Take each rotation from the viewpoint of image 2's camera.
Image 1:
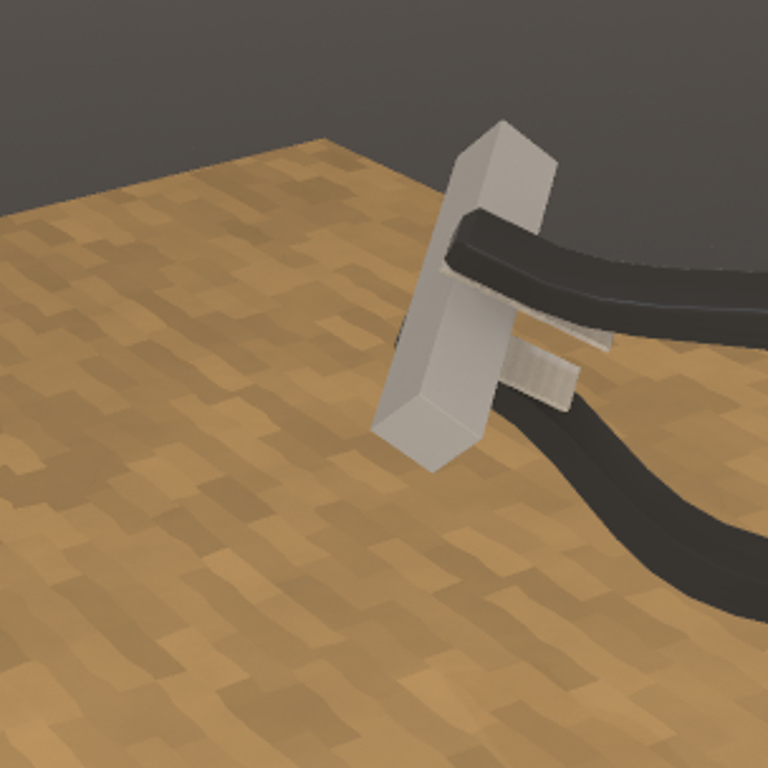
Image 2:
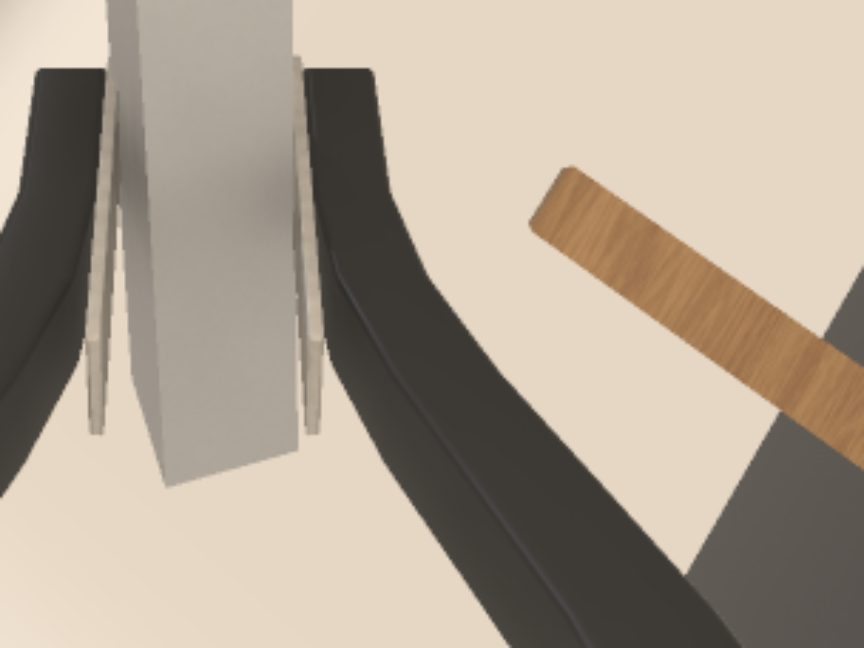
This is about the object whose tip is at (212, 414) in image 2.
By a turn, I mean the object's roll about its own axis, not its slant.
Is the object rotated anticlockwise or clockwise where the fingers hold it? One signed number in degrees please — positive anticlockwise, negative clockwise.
16
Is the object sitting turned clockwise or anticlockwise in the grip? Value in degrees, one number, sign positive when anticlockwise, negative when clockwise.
16
